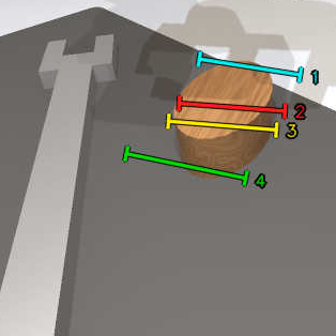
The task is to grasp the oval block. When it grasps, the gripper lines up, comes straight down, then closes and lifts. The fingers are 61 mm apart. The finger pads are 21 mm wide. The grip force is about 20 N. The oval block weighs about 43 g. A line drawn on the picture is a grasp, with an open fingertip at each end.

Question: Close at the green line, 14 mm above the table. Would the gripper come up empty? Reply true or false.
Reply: true
